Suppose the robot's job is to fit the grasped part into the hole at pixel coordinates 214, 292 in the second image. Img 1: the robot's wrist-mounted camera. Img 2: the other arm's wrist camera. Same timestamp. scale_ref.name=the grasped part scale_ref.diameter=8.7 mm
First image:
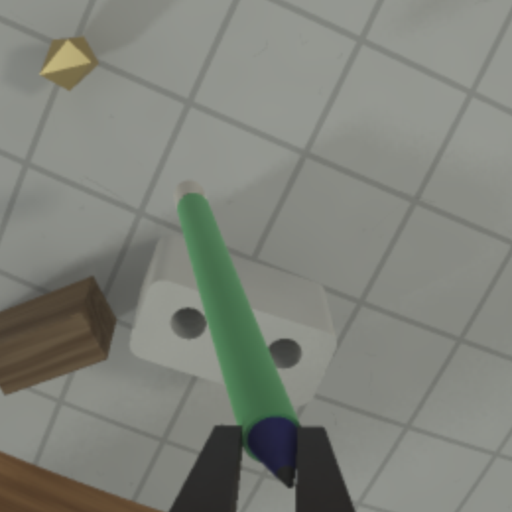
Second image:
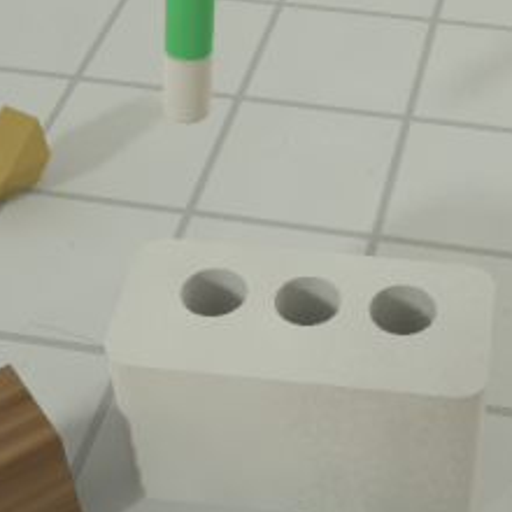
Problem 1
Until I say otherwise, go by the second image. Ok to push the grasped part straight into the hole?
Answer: No. Swing the grasped part's tail end 7° to the left and 4° nearer to the camera, pivoting on its leading end. Move the grasped part 43 mm nearer to the camera. Then push it straight in.
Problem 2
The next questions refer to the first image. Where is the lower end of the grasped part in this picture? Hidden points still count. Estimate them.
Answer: (188, 194)
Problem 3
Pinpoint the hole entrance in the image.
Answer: (188, 323)
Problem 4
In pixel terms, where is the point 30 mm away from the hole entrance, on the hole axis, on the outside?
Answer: (184, 374)
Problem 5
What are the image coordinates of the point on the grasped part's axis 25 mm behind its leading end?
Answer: (197, 220)
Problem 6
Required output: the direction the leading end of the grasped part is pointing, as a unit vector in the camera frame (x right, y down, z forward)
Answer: [-0.23, -0.18, 0.96]
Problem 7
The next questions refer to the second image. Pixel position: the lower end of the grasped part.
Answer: (186, 113)
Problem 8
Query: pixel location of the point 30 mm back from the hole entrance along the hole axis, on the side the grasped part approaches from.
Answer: (196, 152)
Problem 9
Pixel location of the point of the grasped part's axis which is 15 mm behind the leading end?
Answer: (188, 44)
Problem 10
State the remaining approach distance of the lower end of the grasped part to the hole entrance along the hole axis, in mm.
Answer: 4 mm
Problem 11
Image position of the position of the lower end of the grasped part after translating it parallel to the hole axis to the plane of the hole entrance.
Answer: (188, 129)
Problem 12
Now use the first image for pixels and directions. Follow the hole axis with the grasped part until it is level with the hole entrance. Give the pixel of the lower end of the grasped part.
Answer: (189, 189)
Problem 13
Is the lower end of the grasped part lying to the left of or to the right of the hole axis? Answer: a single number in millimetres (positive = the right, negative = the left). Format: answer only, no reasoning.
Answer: -4
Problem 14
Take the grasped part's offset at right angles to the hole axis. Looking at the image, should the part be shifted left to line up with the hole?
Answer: No
